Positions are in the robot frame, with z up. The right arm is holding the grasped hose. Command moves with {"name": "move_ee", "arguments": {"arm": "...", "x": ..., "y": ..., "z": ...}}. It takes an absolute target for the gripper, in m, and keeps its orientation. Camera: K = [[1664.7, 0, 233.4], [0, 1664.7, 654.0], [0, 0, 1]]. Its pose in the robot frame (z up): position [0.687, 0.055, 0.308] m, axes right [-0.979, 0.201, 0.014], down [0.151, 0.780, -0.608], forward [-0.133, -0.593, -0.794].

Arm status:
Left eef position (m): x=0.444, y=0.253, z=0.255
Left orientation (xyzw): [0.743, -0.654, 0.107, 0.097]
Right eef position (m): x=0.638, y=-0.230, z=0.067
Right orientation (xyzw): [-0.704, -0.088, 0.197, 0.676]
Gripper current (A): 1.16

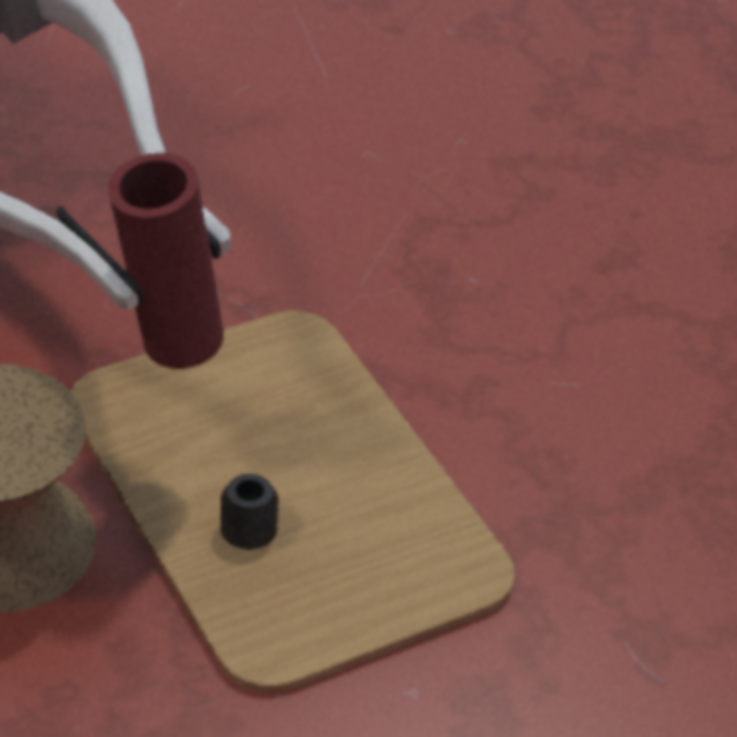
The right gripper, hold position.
{"name": "move_ee", "arguments": {"arm": "right", "x": 0.638, "y": -0.230, "z": 0.067}}

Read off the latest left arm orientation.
[0.743, -0.654, 0.107, 0.097]

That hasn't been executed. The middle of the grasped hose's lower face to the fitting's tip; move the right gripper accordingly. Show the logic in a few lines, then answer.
Now at x=0.638, y=-0.230, z=0.067
Move by x=-0.011, y=0.026, z=-0.026
x: 0.638 - 0.011 = 0.627
y: -0.230 + 0.026 = -0.204
z: 0.067 - 0.026 = 0.041
=> {"name": "move_ee", "arguments": {"arm": "right", "x": 0.627, "y": -0.204, "z": 0.041}}
